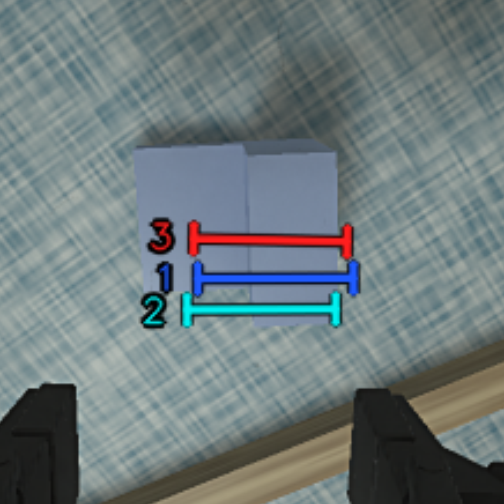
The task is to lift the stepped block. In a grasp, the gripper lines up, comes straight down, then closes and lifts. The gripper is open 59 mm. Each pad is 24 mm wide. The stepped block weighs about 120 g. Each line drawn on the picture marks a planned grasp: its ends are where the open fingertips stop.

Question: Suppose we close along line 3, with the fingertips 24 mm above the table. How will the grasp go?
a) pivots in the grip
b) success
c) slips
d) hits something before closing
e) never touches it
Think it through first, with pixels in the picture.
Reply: Open fingertips: [193, 238] and [347, 241]
Way in: clear.
The fingers overlap it by 33 mm from their tips.
Width at the pads: 28 mm
Once gripped, the pads press on it head-on.
Weight: about 120 g
Center of mass: [259, 222], 13 mm horizontally from the middle of where it's gripped
The pads can hold that.
Answer: b
